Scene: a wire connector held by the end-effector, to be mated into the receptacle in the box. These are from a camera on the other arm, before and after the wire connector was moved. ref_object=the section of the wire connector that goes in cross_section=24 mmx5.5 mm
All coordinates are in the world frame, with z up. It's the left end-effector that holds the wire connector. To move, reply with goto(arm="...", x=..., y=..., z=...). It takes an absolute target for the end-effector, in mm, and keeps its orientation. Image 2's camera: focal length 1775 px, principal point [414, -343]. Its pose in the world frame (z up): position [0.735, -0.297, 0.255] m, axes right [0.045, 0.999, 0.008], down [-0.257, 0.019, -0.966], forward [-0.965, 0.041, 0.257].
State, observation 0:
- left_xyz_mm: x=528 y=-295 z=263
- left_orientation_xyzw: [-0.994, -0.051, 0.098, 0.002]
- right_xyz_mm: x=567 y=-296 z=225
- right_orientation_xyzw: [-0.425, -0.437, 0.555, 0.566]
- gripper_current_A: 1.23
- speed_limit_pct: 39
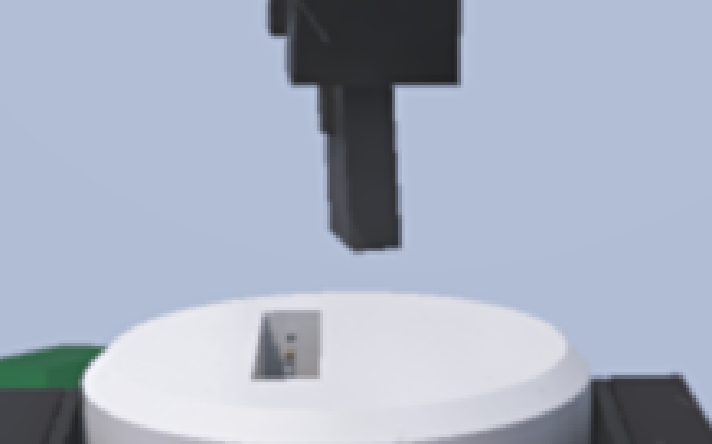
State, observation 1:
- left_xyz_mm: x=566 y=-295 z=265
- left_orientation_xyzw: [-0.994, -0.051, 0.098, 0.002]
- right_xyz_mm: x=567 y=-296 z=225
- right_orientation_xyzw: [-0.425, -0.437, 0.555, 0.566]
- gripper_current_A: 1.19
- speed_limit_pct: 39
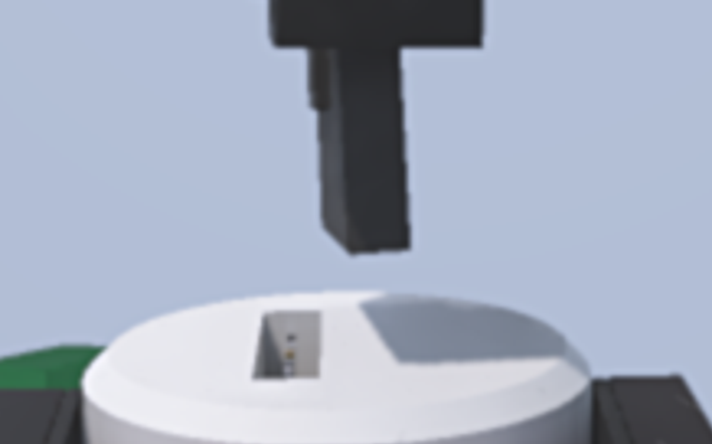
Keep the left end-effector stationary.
goto(arm="left", x=566, y=-295, z=265)
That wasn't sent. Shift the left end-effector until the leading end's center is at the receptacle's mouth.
goto(arm="left", x=565, y=-301, z=256)
